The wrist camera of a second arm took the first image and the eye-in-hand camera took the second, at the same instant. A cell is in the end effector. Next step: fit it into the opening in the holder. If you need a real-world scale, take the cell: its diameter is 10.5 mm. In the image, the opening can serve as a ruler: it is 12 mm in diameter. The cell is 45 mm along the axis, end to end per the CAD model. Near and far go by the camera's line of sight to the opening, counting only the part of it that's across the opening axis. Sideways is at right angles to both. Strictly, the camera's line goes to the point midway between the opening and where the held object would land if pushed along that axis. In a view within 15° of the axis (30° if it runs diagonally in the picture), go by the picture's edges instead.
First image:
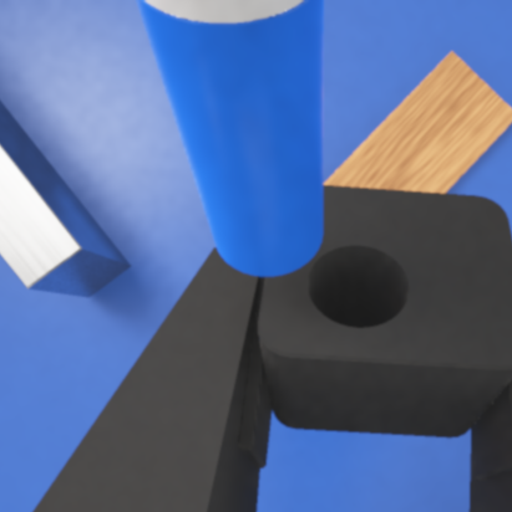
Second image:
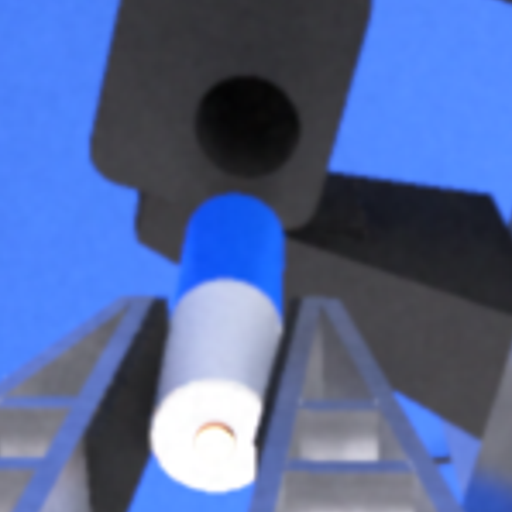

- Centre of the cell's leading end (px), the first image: (269, 233)
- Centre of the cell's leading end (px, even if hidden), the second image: (235, 238)
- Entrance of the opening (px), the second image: (247, 127)

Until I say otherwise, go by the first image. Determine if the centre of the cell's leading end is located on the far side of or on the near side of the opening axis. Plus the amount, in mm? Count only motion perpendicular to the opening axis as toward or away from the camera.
1.5 mm to the near side

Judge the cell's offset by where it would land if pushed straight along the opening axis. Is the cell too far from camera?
No
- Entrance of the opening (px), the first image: (358, 284)
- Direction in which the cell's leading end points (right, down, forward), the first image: [-0.04, 0.47, 0.88]
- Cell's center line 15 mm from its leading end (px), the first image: (248, 100)
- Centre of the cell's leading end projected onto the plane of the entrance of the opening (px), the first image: (275, 292)
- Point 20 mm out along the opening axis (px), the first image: (378, 142)

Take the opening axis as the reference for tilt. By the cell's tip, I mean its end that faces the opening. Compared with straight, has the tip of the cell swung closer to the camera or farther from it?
farther

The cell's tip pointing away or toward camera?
away
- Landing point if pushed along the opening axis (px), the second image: (244, 208)
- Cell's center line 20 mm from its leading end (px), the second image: (227, 315)
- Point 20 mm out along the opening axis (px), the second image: (227, 181)
